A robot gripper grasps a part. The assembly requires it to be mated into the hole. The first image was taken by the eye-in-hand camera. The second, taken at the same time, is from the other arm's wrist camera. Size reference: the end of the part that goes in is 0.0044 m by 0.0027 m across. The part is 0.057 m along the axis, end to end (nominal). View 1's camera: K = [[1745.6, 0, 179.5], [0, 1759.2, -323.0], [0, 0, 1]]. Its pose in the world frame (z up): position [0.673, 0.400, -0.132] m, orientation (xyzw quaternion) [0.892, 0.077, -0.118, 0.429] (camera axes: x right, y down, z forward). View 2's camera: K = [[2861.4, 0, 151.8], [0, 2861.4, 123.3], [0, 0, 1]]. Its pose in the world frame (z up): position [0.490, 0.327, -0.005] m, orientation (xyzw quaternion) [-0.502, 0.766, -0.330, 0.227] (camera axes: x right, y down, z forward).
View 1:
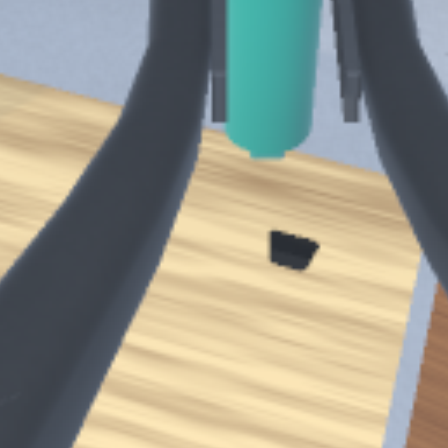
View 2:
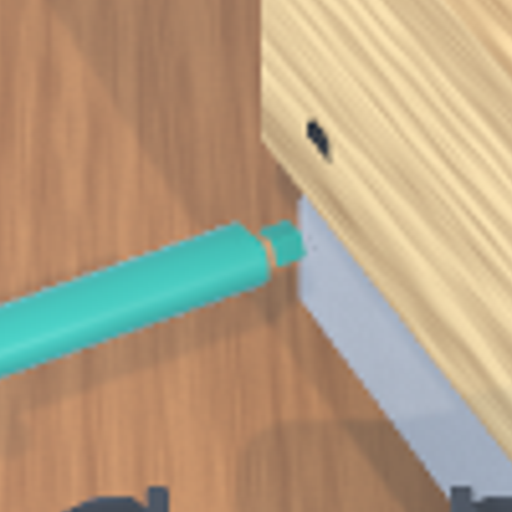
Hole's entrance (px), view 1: (290,251)
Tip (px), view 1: (266,146)
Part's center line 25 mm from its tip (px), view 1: (272,25)
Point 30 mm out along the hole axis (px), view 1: (301,112)
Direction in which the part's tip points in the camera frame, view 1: [0.02, 0.62, 0.78]
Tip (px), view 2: (295,237)
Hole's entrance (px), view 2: (319,138)
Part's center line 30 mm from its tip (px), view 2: (12,337)
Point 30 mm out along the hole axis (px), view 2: (38,239)
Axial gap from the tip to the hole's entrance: 0.0049 m
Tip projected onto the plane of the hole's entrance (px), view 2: (339,220)
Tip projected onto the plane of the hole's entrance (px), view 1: (266,168)
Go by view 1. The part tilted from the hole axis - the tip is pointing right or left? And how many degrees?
0°
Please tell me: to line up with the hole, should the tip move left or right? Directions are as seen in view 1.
Right
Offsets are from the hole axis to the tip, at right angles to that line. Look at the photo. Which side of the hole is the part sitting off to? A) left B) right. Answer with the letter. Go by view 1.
A
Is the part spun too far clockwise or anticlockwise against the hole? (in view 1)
anticlockwise
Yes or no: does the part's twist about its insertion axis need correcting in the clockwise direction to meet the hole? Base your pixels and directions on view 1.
Yes
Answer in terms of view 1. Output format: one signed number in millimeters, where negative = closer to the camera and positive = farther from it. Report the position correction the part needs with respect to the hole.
-8.1
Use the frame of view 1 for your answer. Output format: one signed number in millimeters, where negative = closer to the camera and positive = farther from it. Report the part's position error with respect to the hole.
8.1
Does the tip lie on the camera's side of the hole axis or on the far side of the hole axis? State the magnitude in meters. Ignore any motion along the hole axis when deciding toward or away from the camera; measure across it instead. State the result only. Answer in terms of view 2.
Far side, 0.0026 m
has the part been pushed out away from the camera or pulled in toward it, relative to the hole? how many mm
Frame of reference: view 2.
pushed out away from the camera, 2.6 mm
